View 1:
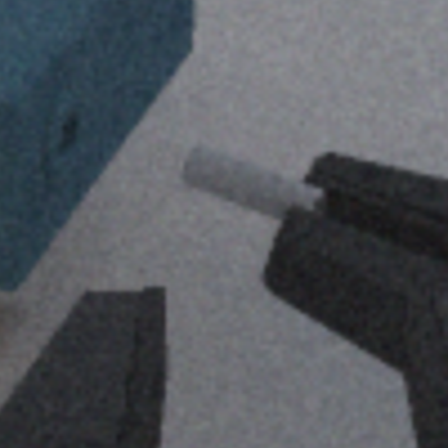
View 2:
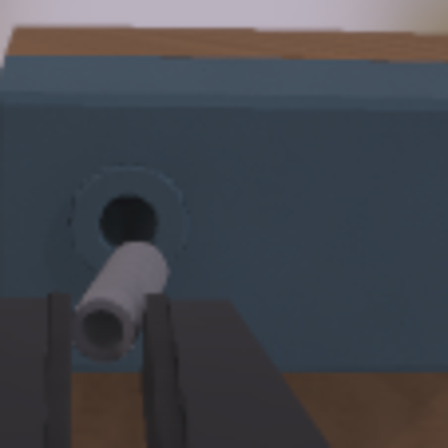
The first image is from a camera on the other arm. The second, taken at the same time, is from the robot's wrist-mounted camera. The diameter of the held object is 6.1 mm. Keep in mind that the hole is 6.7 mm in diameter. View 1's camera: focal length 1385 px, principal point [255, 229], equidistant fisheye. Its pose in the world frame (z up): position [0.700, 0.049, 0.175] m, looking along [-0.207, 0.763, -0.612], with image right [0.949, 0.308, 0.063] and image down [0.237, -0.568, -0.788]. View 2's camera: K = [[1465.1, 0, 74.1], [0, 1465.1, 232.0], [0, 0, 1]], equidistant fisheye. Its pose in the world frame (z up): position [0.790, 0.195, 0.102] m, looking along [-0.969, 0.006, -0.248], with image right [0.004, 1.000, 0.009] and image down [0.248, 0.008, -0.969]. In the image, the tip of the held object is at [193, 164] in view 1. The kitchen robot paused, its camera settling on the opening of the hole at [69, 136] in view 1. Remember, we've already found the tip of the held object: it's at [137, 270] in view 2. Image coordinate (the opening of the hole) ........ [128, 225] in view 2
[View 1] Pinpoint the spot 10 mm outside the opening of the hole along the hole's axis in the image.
[132, 151]

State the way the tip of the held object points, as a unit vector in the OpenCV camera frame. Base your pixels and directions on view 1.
[-0.87, -0.34, 0.36]

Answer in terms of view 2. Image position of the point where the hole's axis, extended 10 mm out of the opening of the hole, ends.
[132, 247]

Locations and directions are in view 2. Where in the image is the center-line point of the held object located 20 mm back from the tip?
[102, 330]

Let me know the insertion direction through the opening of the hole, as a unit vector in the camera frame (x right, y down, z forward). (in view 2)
[0.00, -0.25, 0.97]

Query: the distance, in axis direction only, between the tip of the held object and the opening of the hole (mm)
19.3 mm

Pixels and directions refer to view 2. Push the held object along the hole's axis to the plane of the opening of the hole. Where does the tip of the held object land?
[130, 224]

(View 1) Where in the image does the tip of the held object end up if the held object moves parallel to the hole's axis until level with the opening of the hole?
[70, 135]

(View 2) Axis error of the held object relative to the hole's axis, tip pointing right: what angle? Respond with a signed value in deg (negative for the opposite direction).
+12

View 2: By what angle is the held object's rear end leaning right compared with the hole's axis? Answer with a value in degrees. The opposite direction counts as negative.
-12

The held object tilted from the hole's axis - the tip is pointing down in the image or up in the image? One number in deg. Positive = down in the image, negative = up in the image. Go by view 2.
0

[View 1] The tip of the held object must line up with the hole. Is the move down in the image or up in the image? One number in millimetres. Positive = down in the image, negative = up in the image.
+0.1

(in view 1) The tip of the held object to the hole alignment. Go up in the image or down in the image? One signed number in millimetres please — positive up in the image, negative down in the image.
-0.1

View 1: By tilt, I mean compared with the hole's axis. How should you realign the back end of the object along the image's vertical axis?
Tilt it up

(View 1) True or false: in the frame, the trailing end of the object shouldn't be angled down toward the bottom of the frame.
True
